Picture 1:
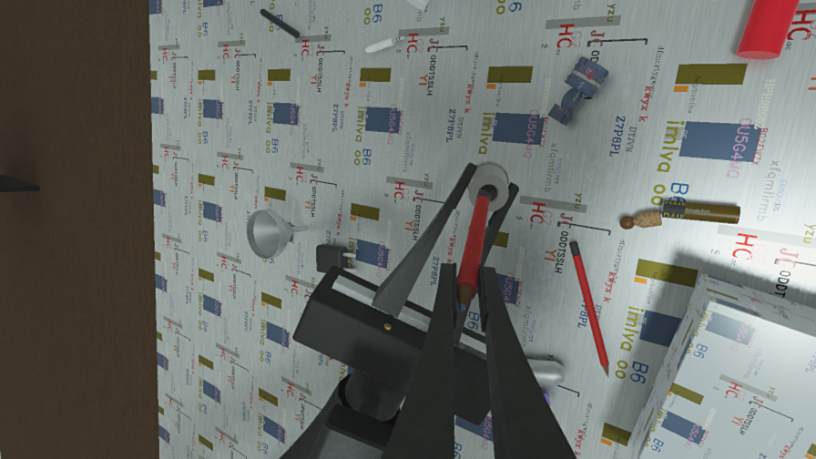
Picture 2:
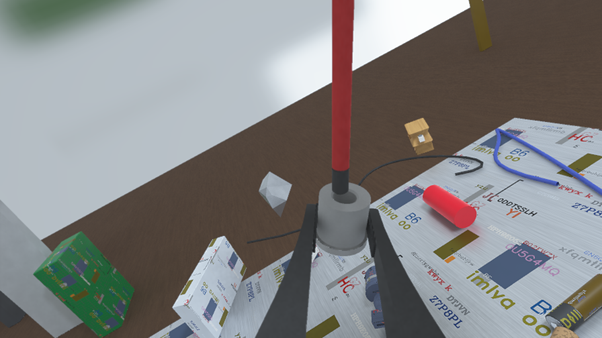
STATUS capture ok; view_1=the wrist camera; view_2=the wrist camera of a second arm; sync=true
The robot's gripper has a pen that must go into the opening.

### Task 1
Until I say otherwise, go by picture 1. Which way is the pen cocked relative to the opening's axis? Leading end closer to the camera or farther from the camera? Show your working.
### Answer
If it were straight, the pen would be seen about 19° from end-on
It's seen about 17° from end-on
Its rear end leans 19 - 17 = 2° closer to the camera, so its leading end points farther from the camera
So: Farther

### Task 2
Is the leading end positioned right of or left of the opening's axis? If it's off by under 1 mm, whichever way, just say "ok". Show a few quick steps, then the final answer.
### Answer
Leading end at (483, 195), opening at (488, 193)
Gap along the axis ≈ 3.2 mm
Pushed straight in, it lands at (483, 193)
Its miss has a component of 4.8 px left
Scale that way ≈ 1.69 px/mm
Offset = 4.8 / 1.69 = 2.8 mm
So: Left
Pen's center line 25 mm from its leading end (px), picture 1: (481, 208)
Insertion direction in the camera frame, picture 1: [0.15, -0.40, 0.90]
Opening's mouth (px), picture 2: (344, 195)
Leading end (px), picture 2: (340, 191)
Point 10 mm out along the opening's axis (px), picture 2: (346, 177)
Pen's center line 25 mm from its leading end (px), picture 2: (340, 141)
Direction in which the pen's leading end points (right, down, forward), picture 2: [0.05, 0.87, 0.49]
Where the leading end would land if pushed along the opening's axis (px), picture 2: (339, 197)
